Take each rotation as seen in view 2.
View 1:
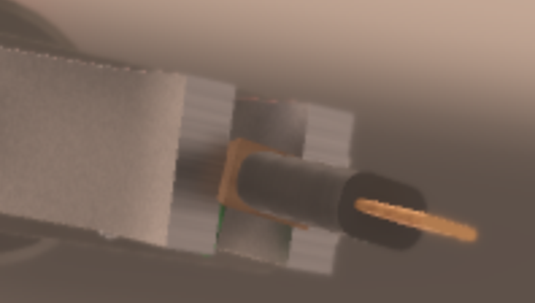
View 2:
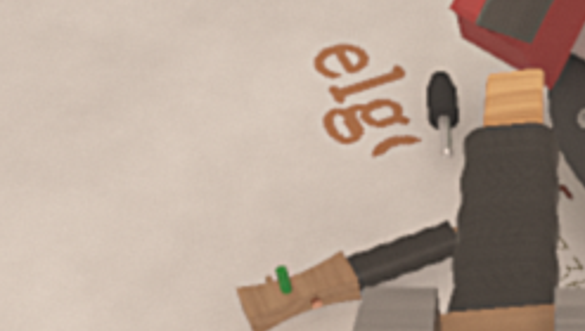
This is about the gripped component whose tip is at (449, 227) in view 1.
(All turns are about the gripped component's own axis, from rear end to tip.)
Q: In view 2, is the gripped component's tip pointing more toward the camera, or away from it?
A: Away
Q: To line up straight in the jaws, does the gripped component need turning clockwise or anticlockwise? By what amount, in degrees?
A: 6 degrees clockwise
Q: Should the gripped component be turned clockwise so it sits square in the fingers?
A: Yes
